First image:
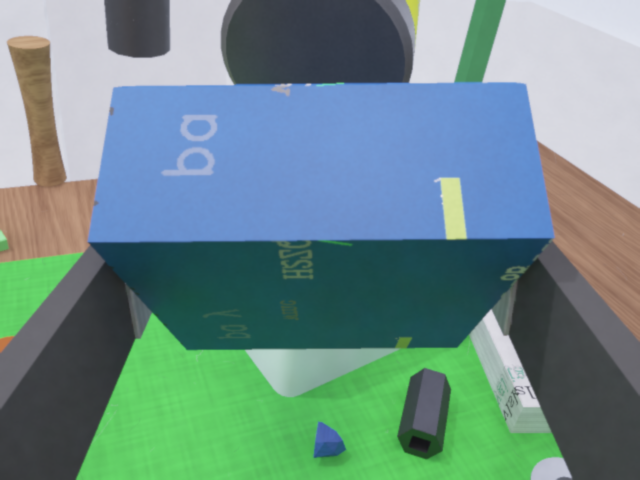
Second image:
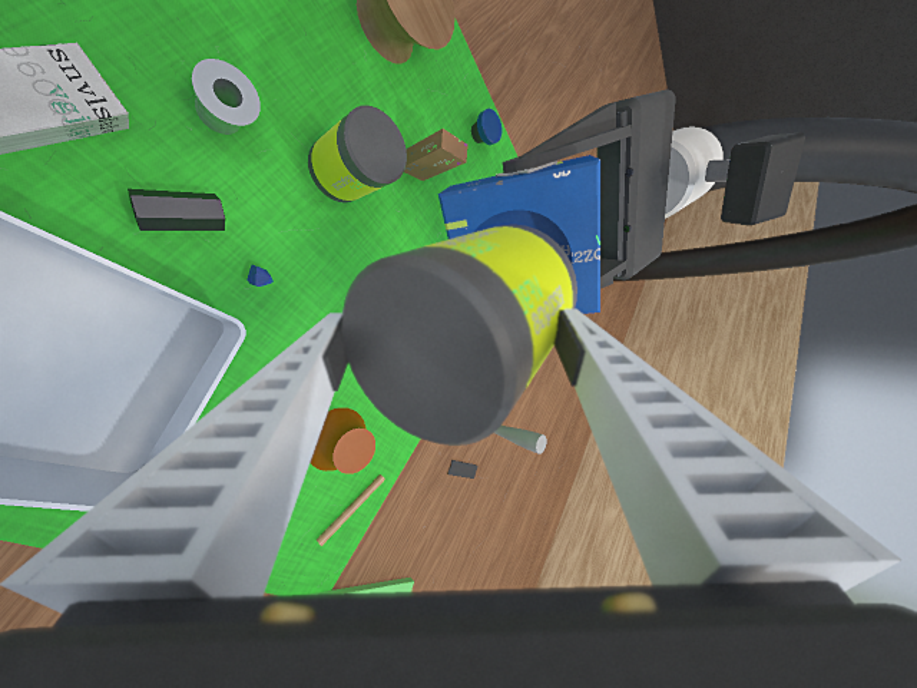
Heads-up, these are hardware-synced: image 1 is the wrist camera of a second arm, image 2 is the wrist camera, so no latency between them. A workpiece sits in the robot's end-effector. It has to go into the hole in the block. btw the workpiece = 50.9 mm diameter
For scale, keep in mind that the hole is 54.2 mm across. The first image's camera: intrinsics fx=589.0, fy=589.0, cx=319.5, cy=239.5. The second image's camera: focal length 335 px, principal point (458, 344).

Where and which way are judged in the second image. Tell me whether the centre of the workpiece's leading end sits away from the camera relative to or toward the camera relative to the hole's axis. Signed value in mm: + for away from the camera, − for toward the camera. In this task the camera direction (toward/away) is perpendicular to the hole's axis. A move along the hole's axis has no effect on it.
-3.2
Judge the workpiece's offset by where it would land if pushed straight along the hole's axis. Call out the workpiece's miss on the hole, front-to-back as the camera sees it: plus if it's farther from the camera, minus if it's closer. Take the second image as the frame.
-3.2 mm
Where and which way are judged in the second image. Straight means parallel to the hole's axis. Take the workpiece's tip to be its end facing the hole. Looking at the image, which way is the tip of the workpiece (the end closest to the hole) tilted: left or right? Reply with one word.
right
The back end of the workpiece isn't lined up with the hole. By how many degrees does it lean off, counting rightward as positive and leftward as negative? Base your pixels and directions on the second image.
-18°
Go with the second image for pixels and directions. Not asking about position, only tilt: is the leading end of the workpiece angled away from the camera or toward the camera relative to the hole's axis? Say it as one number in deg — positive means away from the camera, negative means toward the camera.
+6
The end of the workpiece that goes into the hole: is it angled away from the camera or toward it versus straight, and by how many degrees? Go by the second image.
Away from the camera, 6°
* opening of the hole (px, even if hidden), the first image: (301, 189)
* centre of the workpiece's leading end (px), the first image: (314, 63)
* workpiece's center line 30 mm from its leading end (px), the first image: (331, 5)
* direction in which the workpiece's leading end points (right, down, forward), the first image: [-0.16, 0.75, -0.64]
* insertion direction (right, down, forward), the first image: [0.01, 0.92, -0.40]
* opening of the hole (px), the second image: (515, 267)
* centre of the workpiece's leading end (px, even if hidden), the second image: (512, 290)
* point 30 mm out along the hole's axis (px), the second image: (512, 291)
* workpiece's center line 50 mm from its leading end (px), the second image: (452, 334)
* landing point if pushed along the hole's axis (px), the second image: (516, 260)
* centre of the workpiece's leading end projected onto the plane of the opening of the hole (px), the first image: (314, 187)
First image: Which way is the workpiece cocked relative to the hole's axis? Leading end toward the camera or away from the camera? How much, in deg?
toward, 16°
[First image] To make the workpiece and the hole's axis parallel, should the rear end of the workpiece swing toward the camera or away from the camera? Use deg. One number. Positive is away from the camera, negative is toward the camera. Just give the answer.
-16
